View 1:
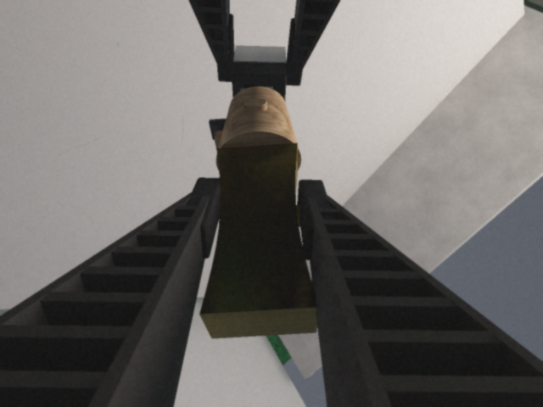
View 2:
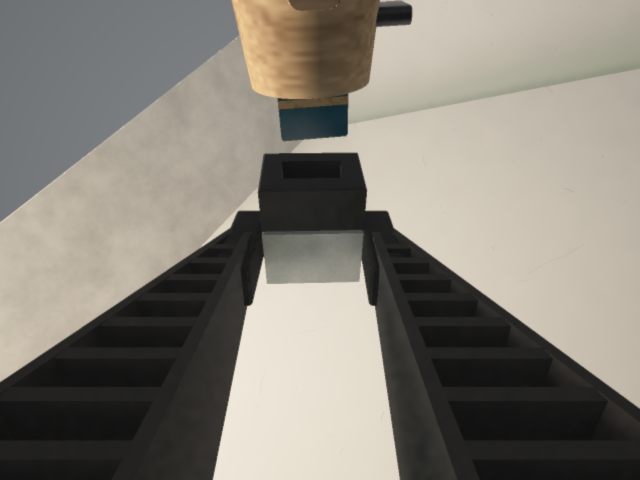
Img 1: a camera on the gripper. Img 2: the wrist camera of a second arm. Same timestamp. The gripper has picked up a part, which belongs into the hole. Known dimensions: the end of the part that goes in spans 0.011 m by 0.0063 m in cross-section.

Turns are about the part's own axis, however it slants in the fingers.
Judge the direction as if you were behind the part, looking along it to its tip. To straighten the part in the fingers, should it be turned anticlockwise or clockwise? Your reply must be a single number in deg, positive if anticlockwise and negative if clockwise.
-4
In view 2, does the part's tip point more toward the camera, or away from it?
away
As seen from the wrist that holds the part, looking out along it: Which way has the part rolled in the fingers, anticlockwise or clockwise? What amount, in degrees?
4° anticlockwise
